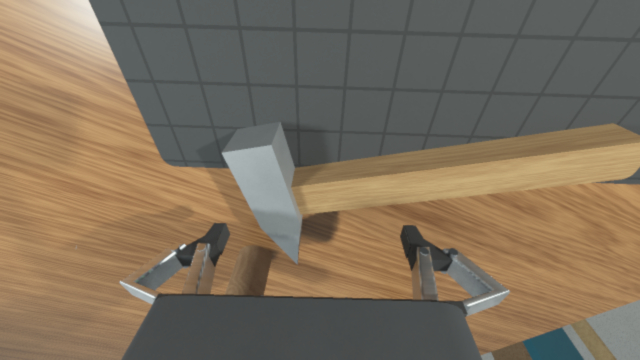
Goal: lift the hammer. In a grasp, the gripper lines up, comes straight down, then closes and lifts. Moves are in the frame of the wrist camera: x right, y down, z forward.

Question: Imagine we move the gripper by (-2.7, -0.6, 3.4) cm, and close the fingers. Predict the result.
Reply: It's held firmly, and lifts cleanly.
